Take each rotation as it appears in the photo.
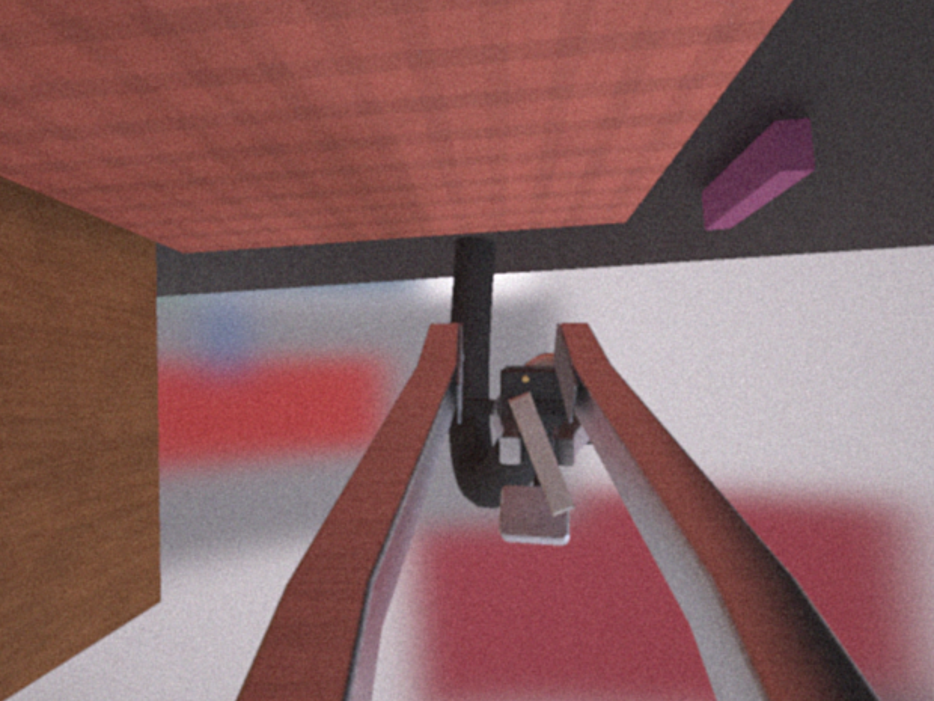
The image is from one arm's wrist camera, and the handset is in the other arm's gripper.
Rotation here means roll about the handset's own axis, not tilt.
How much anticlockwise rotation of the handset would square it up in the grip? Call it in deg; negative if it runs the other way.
-22

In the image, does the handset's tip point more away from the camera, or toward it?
toward

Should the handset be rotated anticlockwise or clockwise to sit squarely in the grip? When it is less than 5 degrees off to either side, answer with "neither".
clockwise
